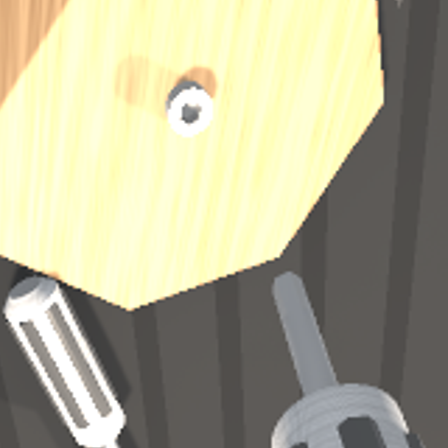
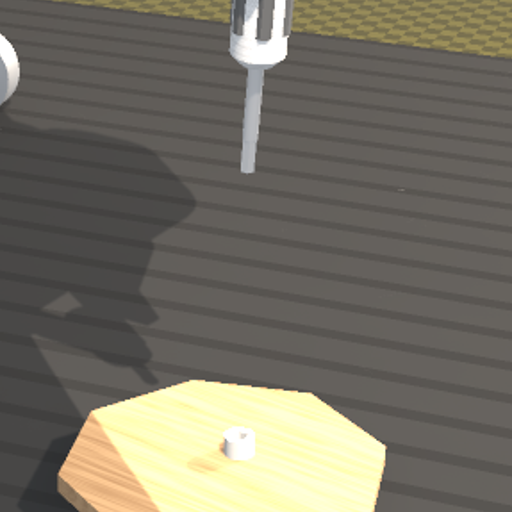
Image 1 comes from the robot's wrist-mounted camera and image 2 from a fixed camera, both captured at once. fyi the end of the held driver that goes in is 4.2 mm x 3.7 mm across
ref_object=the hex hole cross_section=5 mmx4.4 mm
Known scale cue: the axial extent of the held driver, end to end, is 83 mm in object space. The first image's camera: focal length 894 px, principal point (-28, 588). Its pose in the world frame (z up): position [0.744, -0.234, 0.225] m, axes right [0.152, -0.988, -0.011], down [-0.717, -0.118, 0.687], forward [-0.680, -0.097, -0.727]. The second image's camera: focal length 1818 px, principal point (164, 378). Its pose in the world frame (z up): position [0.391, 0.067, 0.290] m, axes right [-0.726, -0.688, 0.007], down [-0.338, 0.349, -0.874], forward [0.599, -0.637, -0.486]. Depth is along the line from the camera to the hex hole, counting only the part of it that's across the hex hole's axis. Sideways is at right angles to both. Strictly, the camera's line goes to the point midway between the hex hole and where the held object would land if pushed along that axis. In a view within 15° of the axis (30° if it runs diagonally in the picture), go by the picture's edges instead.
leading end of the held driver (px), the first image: (286, 283)
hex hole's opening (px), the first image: (190, 112)
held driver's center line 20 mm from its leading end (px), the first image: (311, 362)
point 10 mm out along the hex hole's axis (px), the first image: (198, 127)
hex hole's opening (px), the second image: (239, 435)
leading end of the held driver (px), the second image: (247, 170)
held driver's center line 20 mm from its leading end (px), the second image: (253, 104)
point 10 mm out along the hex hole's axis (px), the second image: (240, 406)
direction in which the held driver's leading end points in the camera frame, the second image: [-0.05, 0.82, 0.56]
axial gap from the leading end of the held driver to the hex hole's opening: 0.0848 m
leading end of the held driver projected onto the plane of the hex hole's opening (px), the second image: (238, 435)
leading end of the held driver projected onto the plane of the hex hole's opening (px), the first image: (190, 111)
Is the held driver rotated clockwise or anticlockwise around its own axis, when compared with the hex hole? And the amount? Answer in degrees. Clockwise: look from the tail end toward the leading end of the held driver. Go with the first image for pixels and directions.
Unclear from this view: somewhere between 2° clockwise and 29° anticlockwise. A closer look or another angle would help.
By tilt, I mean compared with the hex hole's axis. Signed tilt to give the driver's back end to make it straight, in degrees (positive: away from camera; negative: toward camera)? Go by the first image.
-2°
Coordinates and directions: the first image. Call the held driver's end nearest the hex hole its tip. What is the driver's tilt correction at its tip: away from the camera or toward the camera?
The tip needs 2° away from the camera.
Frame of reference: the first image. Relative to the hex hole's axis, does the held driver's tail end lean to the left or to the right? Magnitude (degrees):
left, 5°
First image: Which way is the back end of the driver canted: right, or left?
It's canted left.
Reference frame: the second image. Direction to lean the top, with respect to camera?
Away from the camera.
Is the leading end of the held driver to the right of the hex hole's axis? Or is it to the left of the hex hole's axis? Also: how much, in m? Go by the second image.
left, 0.0002 m
